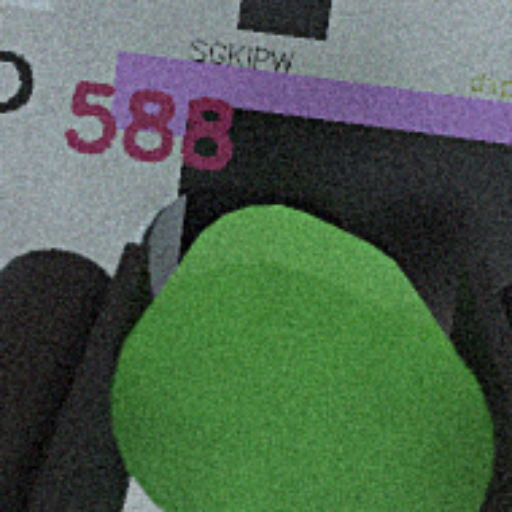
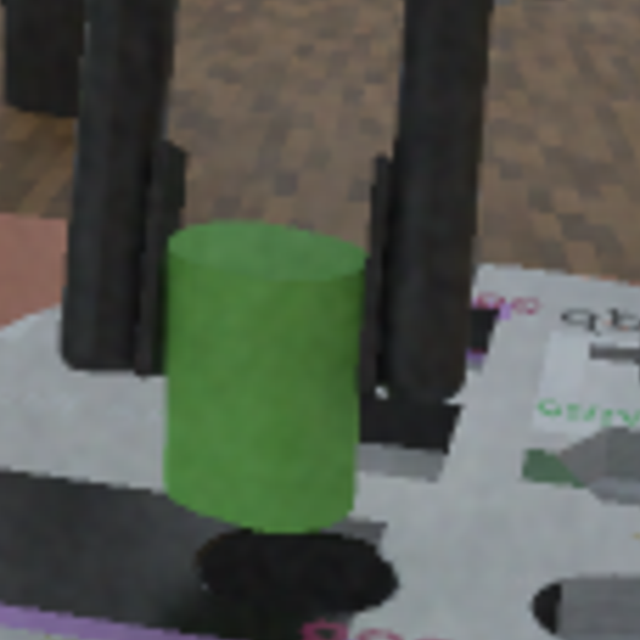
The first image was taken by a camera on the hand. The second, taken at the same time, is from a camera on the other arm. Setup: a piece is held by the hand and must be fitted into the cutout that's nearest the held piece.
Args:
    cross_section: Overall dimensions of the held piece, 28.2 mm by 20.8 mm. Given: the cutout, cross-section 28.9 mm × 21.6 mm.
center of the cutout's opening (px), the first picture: (248, 277)
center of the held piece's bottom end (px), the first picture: (297, 311)
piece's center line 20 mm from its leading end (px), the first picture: (299, 363)
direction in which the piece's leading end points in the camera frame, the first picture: [0.02, -0.09, 1.00]
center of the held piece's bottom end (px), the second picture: (259, 490)
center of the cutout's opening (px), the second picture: (297, 568)
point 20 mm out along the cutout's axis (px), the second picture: (303, 441)
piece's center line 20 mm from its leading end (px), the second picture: (263, 360)
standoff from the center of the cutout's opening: 11.1 mm
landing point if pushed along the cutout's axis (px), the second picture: (256, 559)
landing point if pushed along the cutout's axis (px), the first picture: (297, 291)
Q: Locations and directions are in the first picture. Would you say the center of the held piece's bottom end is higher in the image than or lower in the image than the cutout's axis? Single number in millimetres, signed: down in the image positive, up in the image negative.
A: +1.6
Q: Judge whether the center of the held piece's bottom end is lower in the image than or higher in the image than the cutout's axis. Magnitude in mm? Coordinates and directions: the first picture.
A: 1.6 mm lower
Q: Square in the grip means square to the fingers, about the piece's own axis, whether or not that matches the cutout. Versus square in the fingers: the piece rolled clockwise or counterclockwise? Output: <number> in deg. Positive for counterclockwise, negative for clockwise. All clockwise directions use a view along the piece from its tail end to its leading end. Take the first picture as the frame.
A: -23.9
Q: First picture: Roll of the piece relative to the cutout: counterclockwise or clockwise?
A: clockwise
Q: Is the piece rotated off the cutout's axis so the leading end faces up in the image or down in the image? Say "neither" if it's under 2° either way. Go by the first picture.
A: neither
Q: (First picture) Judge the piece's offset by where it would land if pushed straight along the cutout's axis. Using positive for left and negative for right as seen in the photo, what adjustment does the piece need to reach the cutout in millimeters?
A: +6.1 mm
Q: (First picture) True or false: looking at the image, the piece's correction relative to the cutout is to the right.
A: False
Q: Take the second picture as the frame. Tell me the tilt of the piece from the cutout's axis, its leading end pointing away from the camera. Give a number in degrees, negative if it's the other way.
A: -0.2
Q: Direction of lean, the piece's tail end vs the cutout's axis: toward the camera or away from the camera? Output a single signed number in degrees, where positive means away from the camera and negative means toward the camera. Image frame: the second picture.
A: +0.2
